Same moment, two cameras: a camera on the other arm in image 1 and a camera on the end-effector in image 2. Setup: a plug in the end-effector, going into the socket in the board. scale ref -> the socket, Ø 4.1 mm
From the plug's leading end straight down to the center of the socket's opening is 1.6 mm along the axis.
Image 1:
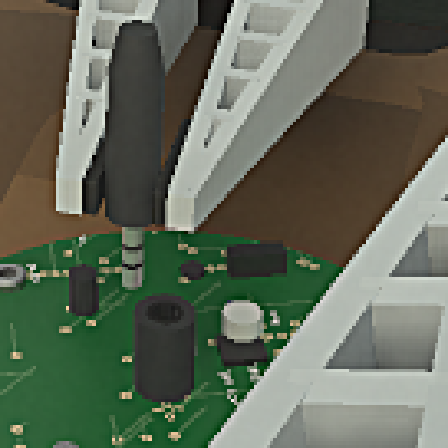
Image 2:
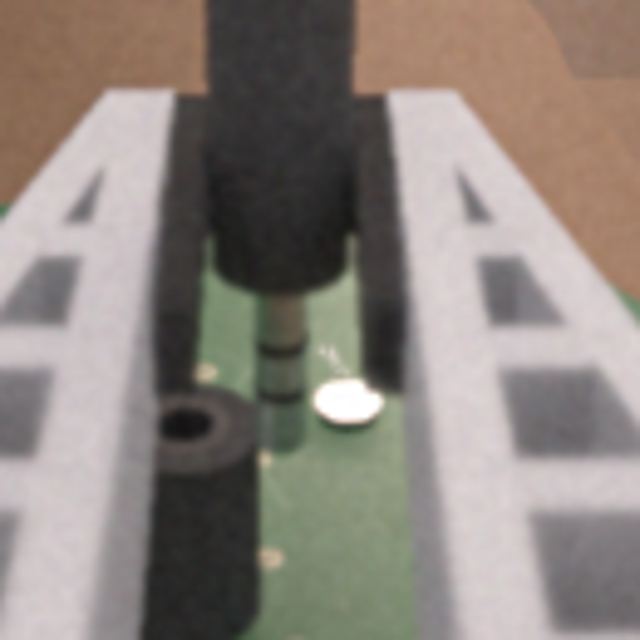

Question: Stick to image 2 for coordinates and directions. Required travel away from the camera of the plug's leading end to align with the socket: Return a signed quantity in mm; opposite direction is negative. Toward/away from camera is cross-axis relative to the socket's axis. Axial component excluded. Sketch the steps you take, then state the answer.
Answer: Image 2: tip at (281,443), socket at (185,425)
Image 1: tip at (131,284), socket at (165,312)
Let g be the gap along the axis, d the offset away from image 2's camera, and s the offset to the right in image 2
s ≈ 6.3 mm
In image 2 it looks -1.4 mm out along the axis: 0.81 g + 0.59 d - 0.02 s = -1.4
In image 1 it looks 4.4 mm out along the axis: 0.8 g - 0.59 d + 0.09 s = 4.4
Solving: g = 1.6 mm, d = -4.3 mm
So: 4.3
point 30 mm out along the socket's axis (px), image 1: (169,153)
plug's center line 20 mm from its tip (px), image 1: (133,180)
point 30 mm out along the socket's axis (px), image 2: (174,20)
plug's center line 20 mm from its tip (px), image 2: (280,174)
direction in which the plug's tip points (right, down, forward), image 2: [0.00, 0.92, 0.40]
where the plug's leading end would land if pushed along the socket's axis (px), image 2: (281,463)
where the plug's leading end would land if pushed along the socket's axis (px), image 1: (131,292)
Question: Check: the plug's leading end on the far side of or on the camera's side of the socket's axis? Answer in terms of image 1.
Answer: far side
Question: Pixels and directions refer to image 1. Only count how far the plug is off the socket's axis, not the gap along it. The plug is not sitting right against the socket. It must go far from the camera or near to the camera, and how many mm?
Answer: Near to the camera, by 5.3 mm.
